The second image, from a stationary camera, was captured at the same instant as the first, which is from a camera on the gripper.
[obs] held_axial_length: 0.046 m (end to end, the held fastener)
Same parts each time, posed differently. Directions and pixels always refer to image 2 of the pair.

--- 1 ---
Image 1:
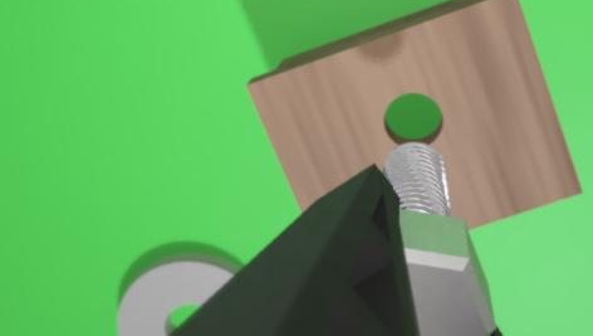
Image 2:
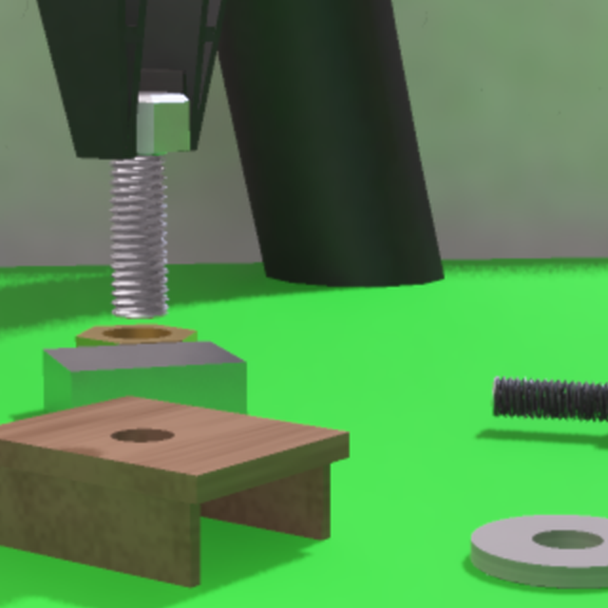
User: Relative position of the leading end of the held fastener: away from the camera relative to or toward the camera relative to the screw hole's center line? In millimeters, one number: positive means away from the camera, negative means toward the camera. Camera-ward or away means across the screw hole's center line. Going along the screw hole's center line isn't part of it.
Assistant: 0.0
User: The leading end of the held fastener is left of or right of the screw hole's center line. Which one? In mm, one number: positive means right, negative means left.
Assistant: 0.0
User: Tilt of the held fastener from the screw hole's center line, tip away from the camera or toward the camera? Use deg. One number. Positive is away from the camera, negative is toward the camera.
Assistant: 0
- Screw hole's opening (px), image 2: (142, 435)
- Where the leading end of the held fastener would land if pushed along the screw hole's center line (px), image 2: (142, 435)
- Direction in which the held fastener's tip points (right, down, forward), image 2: [-0.03, 0.97, 0.23]

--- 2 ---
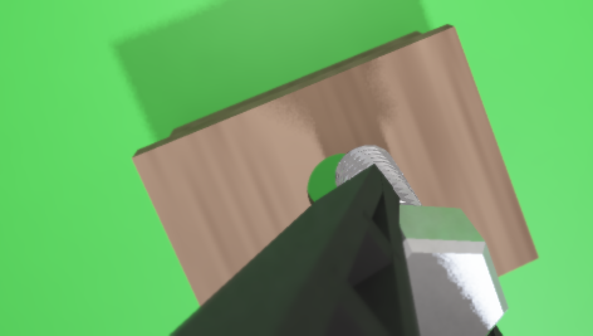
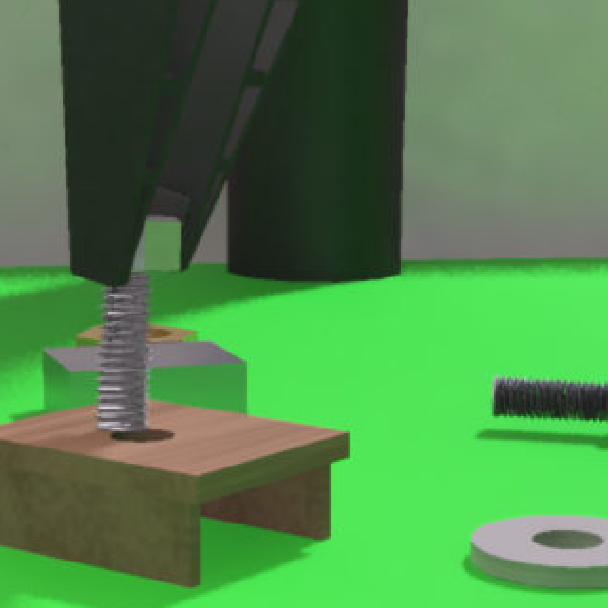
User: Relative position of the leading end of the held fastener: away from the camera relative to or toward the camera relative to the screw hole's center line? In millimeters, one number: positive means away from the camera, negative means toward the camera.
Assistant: 2.4
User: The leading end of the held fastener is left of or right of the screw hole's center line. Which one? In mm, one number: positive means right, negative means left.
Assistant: -4.4
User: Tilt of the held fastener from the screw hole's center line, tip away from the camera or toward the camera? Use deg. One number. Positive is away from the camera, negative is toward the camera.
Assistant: -6
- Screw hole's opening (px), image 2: (142, 435)
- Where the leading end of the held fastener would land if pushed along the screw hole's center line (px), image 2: (121, 433)
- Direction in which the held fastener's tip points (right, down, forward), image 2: [-0.06, 0.99, 0.11]
